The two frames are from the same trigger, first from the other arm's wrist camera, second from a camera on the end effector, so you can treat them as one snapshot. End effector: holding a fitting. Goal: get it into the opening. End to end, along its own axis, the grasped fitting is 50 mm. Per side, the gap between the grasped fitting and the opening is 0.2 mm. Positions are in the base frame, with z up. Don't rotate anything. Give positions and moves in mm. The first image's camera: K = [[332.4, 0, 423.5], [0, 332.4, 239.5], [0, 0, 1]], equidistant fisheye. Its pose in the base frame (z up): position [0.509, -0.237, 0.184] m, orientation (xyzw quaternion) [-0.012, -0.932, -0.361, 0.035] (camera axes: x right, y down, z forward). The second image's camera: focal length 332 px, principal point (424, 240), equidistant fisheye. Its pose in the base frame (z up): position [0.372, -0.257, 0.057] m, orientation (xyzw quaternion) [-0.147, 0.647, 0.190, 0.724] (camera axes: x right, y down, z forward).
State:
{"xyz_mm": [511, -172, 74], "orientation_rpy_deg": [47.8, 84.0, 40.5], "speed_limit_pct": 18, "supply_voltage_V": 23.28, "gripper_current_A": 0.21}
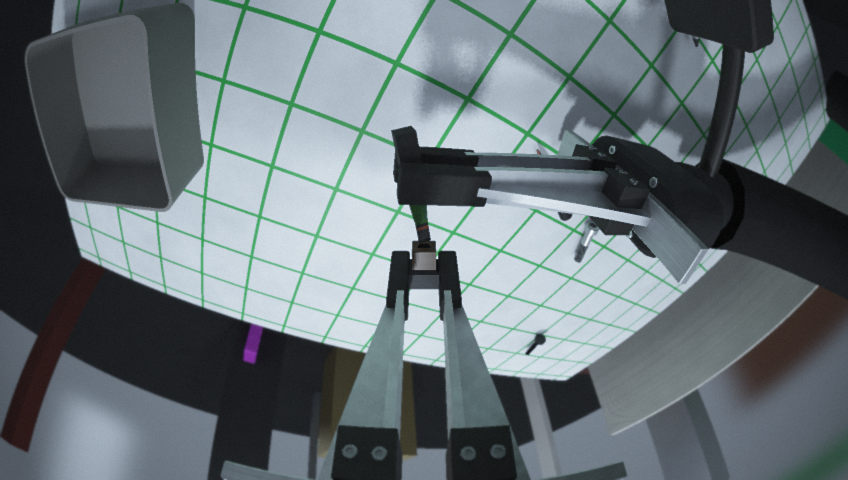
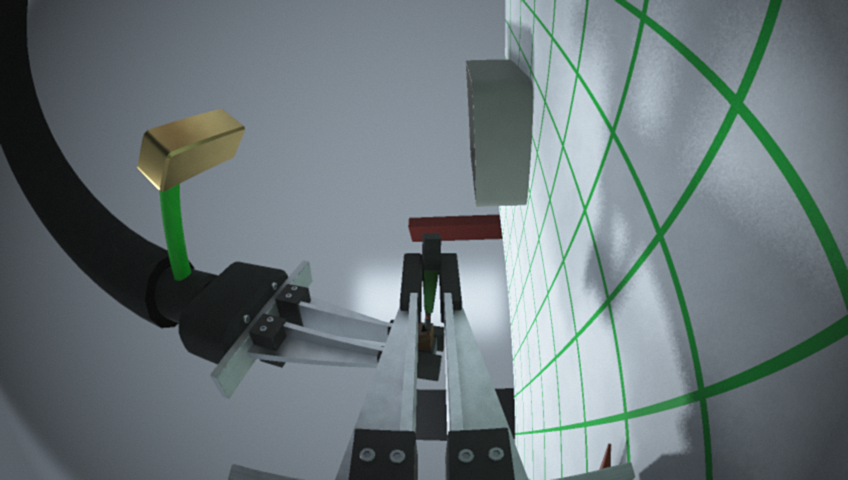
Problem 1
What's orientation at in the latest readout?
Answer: [47.8, 84.0, 40.5]

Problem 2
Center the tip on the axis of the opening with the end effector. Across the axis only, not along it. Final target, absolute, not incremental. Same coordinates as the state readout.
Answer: [511, -172, 76]
